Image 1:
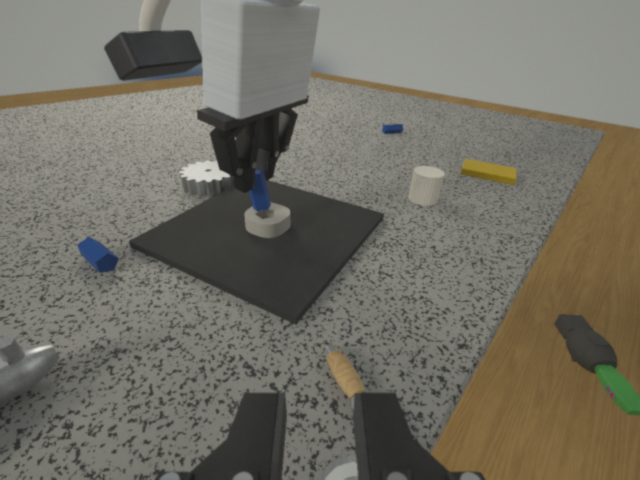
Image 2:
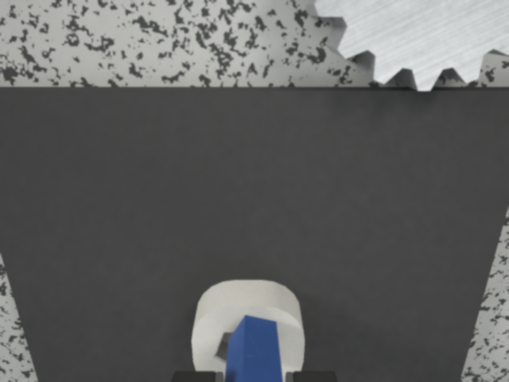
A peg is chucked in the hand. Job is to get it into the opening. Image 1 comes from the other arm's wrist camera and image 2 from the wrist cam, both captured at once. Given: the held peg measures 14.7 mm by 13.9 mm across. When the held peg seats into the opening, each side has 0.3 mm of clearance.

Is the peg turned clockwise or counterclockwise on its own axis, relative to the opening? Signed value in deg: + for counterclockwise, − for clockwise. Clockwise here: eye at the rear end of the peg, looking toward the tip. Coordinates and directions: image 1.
-13
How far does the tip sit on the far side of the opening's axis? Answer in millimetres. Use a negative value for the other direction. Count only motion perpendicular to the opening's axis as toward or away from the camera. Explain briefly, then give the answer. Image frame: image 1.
Image 1: tip at [262, 207], opening at [265, 213]
Image 2: tip at [255, 337], opening at [241, 350]
Let g be the gap along the axis, d the offset away from image 1's camera, and s the offset to the right in image 1
s ≈ -2.4 mm
In image 1 it looks 5.0 mm out along the axis: 0.87 g + 0.49 d = 5.0
In image 2 it looks -3.5 mm out along the axis: 0.71 g - 0.46 d + 0.53 s = -3.5
Solving: g = 1.6 mm, d = 7.3 mm
Answer: 7.3
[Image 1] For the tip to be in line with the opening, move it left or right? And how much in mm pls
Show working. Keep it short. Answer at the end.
Tip at [262, 207], opening at [265, 213]
Gap along the axis ≈ 1.7 mm
Pushed straight in, it lands at [262, 209]
Its miss has a component of 3.0 px left
Scale that way ≈ 1.27 px/mm
Offset = 3.0 / 1.27 = 2.4 mm
Answer: 2.4 mm right
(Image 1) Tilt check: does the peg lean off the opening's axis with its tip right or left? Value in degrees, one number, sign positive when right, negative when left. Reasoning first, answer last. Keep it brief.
Tip at [262, 207]
20 mm back along its center line: [256, 184]
If it were straight, that would be at [261, 184]
The difference has a component of 4.3 px left
At about 1.31 px/mm, that's 4.3 / 1.31 = 3.3 mm
Its rear end leans asin(3.3 / 20) = 9° that way, so its tip points right
Answer: 9
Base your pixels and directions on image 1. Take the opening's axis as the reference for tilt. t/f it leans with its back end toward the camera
false
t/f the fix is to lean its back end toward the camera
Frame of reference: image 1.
true
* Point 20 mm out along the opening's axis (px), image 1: [264, 190]
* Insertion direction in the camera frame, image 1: [-0.04, 0.83, 0.55]
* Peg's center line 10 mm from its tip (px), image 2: [255, 359]
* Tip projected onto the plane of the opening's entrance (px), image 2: [255, 333]
